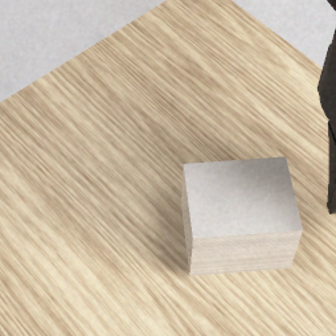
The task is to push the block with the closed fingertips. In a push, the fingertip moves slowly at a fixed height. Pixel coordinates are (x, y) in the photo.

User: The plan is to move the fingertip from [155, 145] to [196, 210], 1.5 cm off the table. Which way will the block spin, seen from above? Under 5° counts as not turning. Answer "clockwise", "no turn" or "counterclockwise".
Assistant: counterclockwise
